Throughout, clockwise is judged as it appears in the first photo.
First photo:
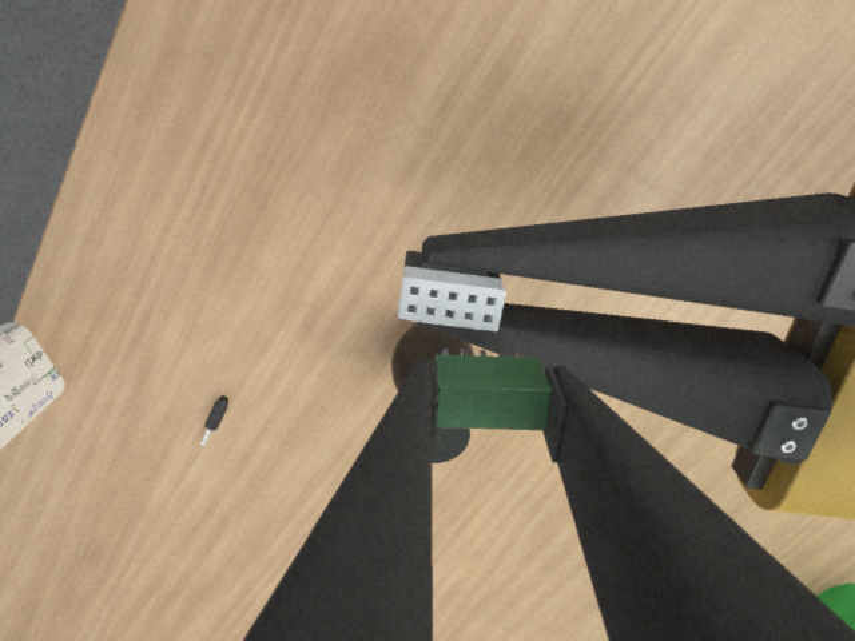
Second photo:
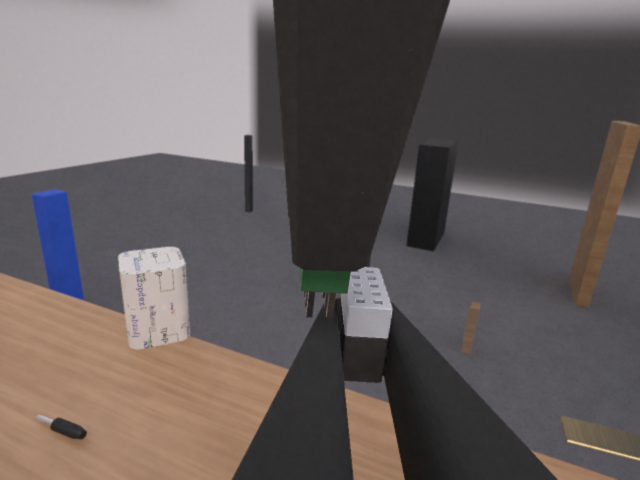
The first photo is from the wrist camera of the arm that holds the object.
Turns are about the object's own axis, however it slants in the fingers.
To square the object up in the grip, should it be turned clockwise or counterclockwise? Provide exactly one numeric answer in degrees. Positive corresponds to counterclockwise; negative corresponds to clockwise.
0
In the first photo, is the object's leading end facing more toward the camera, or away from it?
Away
